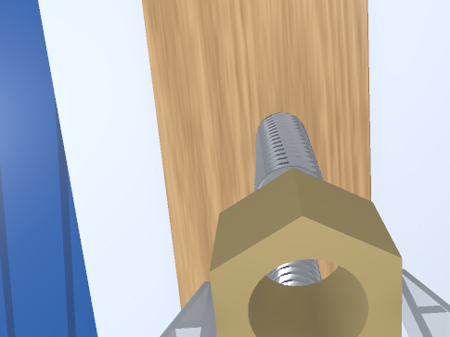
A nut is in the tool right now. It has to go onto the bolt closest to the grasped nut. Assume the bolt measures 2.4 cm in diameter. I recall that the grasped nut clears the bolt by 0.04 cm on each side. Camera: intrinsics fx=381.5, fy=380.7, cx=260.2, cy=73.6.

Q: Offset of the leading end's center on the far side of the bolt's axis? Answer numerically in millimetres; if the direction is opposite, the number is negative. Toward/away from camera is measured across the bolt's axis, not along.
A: -0.1
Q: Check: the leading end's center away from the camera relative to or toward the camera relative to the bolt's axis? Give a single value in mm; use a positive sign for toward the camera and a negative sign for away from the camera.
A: 0.1
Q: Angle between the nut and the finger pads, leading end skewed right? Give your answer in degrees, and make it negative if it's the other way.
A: 0
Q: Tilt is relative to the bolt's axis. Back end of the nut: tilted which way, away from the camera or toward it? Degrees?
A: Away from the camera, 2°
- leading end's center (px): (298, 245)
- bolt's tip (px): (291, 201)
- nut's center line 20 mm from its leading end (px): (308, 309)
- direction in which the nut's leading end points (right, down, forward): [-0.01, -0.23, 0.97]
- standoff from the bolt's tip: 21.9 mm
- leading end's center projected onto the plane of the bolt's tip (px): (291, 201)
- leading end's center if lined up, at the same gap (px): (298, 245)
